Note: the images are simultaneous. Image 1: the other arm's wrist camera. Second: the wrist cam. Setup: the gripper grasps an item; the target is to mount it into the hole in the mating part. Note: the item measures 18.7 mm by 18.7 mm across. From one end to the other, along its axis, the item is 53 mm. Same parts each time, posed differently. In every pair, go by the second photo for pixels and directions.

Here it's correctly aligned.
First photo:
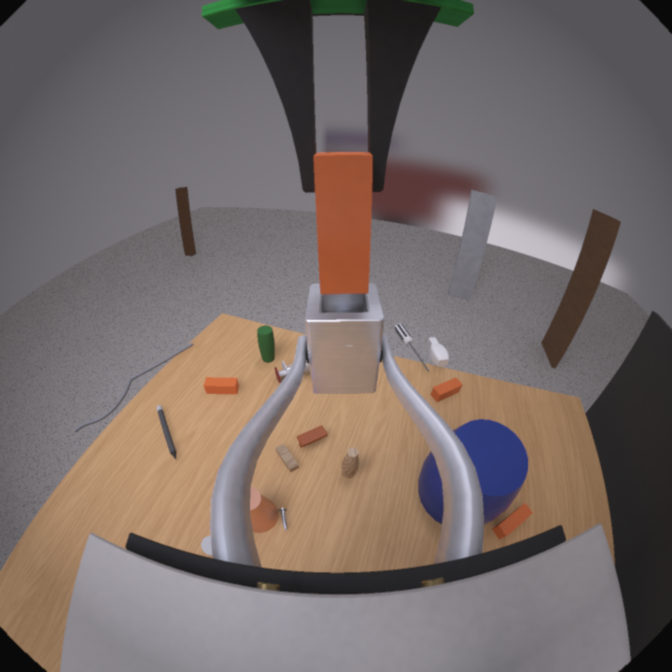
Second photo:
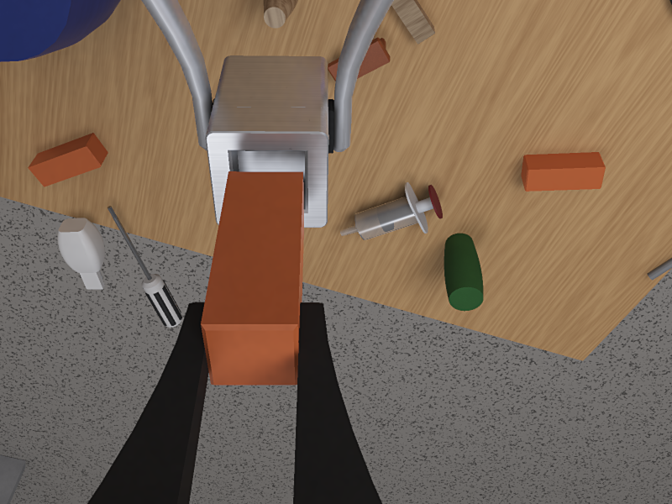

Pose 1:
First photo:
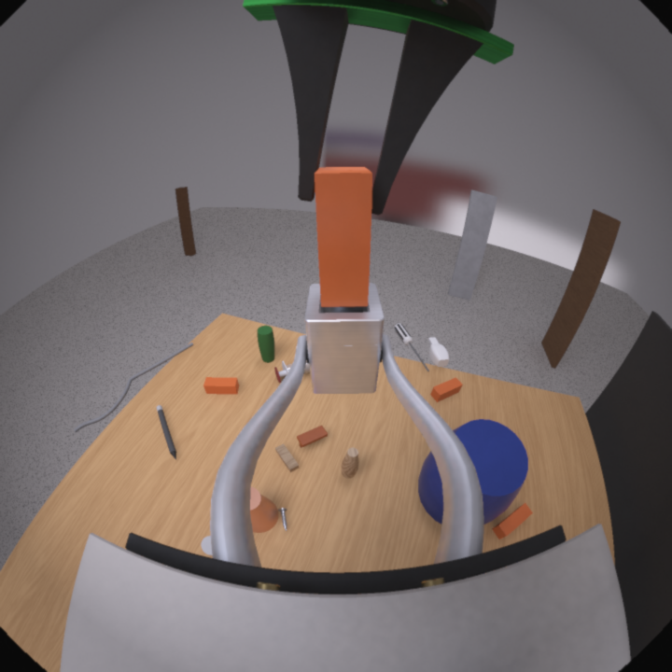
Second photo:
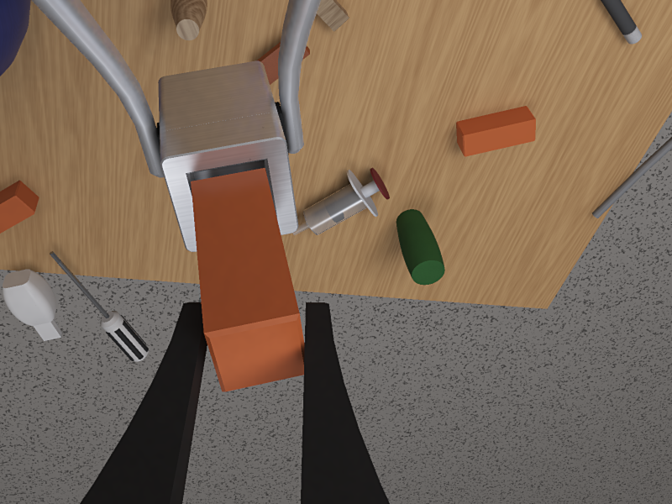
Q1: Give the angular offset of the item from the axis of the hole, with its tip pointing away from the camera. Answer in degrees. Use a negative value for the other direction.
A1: 0

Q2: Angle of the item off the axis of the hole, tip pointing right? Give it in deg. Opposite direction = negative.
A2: 0

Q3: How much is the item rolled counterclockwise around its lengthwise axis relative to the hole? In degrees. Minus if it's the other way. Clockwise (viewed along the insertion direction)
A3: 0

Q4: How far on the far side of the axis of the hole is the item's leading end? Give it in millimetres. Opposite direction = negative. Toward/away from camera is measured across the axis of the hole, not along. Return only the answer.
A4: 0

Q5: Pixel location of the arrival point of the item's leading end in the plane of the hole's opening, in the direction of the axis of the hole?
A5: [233, 198]
